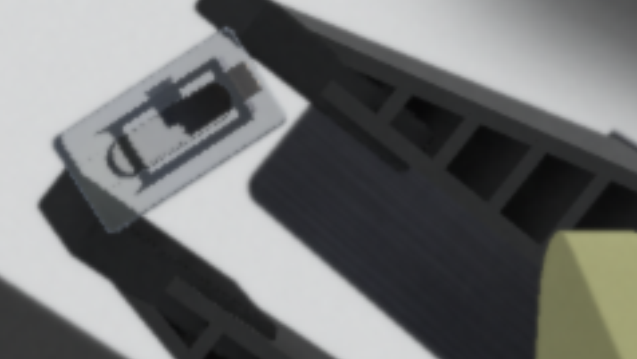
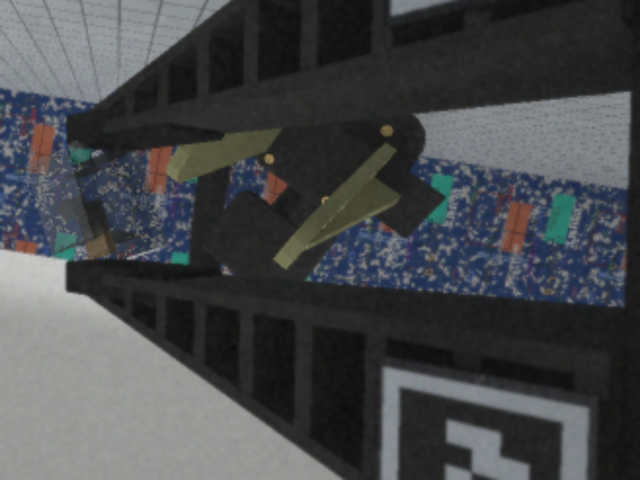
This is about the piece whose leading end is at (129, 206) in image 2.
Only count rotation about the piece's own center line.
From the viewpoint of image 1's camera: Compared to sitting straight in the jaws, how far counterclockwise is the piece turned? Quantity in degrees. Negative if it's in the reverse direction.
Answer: -19
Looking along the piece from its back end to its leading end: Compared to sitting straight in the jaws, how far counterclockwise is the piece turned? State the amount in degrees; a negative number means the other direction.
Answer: 19
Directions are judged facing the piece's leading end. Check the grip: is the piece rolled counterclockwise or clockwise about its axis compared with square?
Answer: clockwise
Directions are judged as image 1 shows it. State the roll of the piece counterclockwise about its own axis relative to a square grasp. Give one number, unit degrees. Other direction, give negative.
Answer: -19
